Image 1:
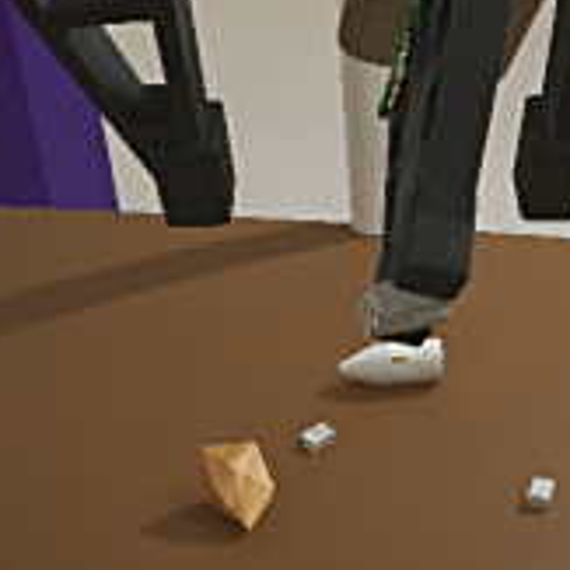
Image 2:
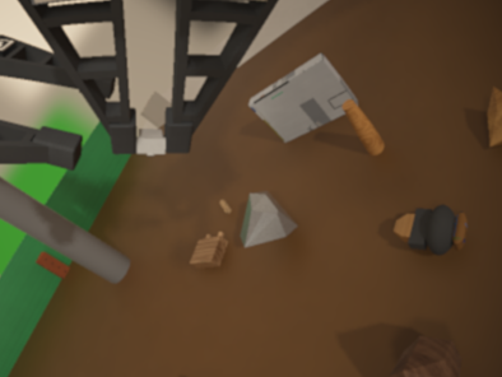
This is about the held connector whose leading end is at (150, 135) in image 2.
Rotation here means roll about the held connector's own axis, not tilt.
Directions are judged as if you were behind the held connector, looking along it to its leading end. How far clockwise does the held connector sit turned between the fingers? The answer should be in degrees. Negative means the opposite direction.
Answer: 3

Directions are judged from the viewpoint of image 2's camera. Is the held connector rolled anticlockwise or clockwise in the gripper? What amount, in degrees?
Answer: 3° clockwise
